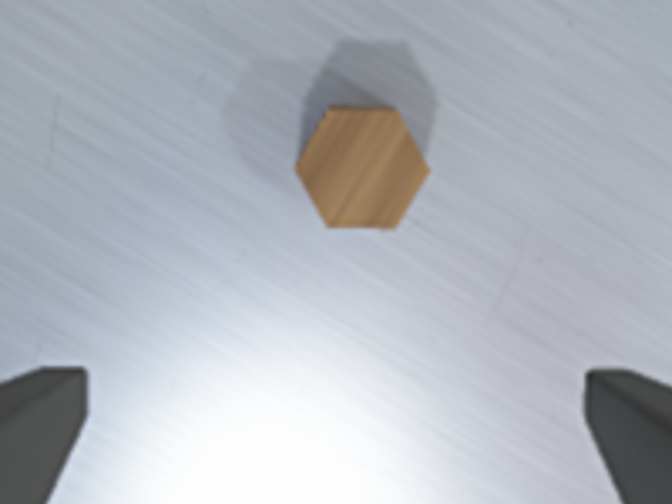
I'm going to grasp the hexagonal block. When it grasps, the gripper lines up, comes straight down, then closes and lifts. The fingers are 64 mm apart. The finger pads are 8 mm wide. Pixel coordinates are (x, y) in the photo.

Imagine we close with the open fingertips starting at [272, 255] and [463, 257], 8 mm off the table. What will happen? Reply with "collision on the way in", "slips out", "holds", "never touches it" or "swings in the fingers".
never touches it
